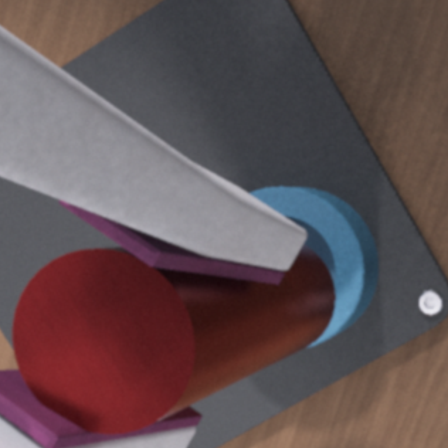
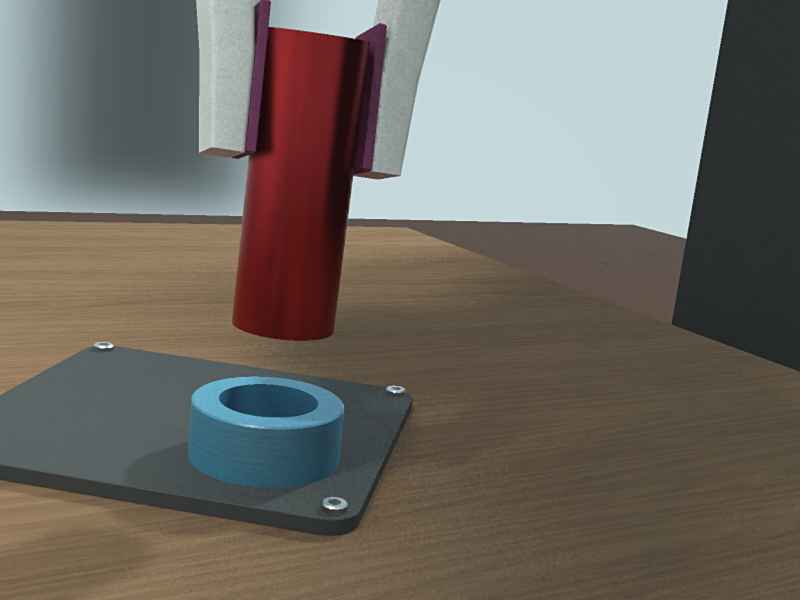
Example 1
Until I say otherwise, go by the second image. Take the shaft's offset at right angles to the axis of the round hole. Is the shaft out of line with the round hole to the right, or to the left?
right
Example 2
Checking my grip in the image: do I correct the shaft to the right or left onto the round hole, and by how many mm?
Left, 1.9 mm
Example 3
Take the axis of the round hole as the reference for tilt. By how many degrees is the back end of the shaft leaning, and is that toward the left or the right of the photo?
2°, toward the right.
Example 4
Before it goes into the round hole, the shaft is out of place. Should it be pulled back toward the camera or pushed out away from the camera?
Pushed out
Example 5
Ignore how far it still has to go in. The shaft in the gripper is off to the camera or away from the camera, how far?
To the camera, 6.5 mm.
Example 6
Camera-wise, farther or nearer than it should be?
Nearer
